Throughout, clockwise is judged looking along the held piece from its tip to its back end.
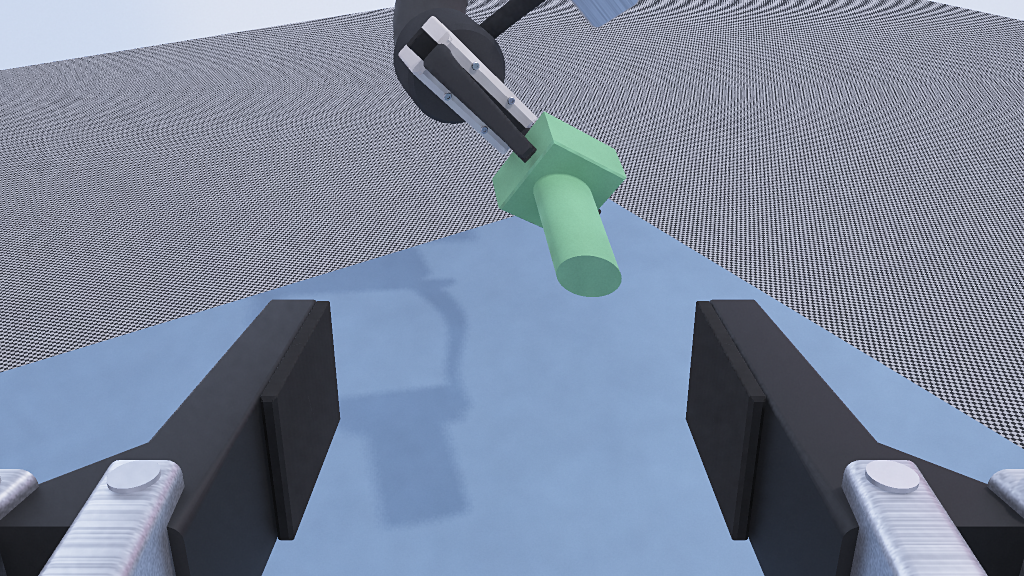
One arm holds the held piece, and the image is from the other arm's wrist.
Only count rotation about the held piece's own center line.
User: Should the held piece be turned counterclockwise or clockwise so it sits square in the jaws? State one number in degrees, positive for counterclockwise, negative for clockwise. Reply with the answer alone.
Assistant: -16
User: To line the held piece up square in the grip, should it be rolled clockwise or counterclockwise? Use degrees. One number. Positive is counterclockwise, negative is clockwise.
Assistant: -16
